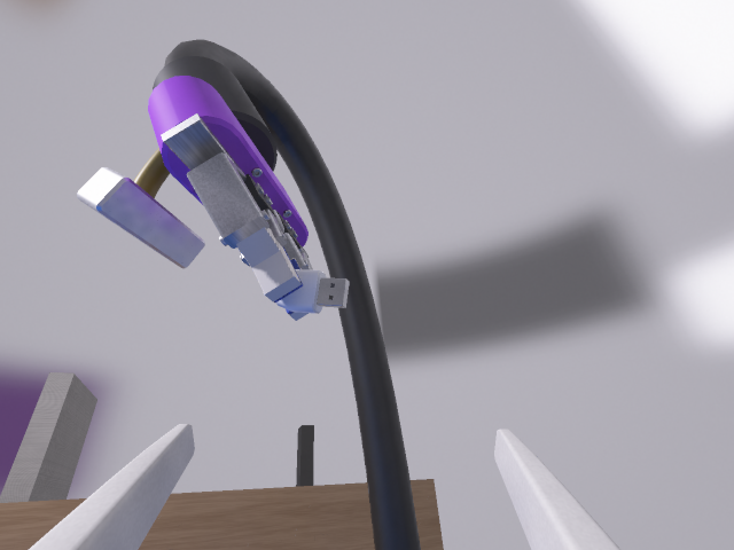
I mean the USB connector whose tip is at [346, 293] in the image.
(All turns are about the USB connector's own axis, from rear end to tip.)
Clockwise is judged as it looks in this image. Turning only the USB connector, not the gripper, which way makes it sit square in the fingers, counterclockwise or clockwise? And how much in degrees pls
Clockwise, 11 degrees
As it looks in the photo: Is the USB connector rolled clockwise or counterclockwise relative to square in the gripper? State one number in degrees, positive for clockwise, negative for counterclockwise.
-11
